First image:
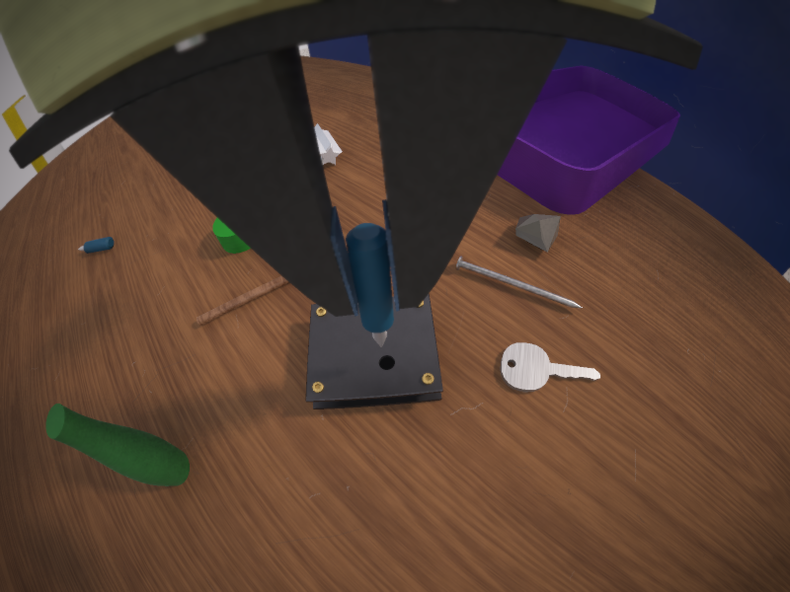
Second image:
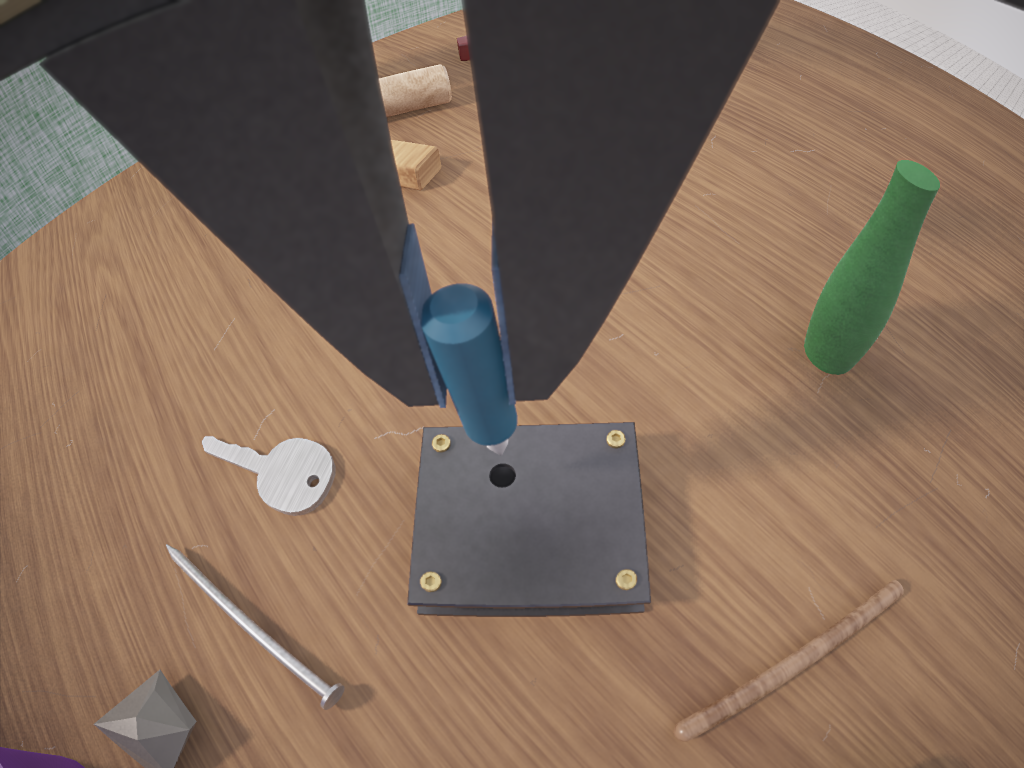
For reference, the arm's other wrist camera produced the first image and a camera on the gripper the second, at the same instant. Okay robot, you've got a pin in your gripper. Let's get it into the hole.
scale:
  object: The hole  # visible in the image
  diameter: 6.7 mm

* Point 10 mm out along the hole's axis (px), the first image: (384, 352)
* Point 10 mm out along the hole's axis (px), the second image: (498, 457)
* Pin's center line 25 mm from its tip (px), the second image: (484, 403)
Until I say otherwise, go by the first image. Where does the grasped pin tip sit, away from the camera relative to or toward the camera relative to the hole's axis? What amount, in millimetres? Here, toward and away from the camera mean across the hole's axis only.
1.0 mm away
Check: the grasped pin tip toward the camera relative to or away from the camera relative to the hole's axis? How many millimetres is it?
1.0 mm away
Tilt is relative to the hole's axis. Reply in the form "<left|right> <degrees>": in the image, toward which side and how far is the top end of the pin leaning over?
right 3
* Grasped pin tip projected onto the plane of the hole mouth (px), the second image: (505, 478)
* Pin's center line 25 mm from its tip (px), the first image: (375, 306)
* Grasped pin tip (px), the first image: (381, 346)
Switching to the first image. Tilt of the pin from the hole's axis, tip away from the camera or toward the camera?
Toward
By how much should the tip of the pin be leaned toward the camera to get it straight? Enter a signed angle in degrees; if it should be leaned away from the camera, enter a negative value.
-4°
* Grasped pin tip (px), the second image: (501, 453)
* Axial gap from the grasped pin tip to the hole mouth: 13.6 mm
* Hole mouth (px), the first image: (386, 362)
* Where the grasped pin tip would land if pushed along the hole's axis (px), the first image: (384, 360)
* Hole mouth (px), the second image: (502, 475)
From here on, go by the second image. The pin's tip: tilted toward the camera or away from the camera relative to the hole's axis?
Away
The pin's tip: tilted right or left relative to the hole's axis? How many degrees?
3° right
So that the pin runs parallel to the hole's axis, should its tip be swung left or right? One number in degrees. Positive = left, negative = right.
3
